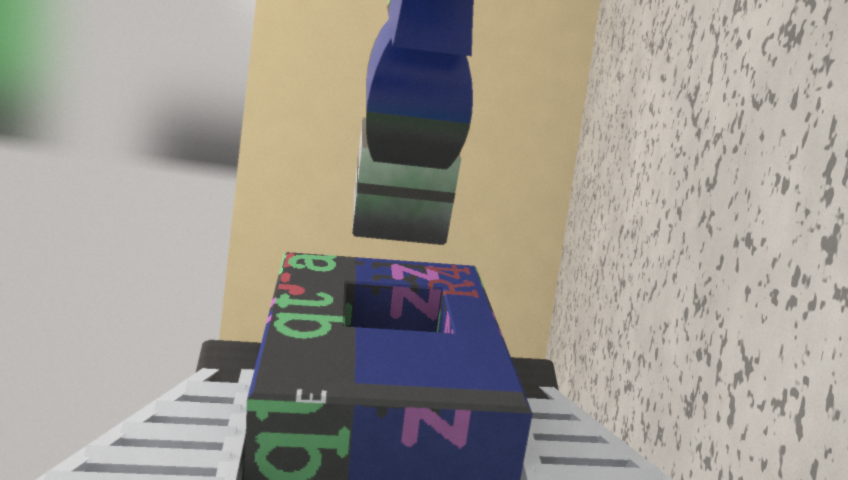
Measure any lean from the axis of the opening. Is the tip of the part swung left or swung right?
It's swung left.

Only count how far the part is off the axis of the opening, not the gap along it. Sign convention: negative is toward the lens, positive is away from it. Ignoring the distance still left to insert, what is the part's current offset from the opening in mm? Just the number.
4

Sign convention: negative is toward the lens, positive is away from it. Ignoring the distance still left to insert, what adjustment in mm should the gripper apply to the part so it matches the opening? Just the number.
-4

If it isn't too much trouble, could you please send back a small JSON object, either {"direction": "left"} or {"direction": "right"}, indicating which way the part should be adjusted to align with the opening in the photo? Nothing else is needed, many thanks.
{"direction": "right"}

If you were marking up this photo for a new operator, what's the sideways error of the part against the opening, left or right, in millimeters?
Left, 1 mm

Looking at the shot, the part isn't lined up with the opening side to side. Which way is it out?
Left

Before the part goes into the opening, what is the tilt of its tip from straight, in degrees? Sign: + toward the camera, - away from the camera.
-6°

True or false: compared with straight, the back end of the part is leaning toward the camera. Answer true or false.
true
